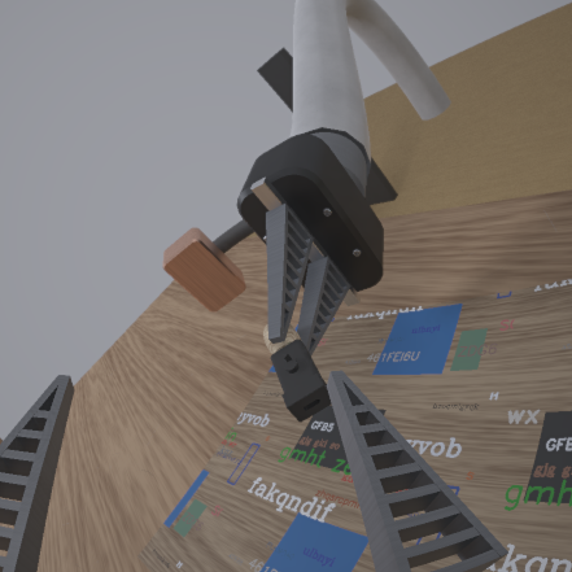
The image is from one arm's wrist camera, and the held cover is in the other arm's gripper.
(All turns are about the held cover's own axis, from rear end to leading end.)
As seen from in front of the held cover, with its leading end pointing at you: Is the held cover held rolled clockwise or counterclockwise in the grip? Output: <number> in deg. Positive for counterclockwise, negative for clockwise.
-6
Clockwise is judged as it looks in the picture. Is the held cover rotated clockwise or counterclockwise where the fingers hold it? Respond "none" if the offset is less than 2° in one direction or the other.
clockwise
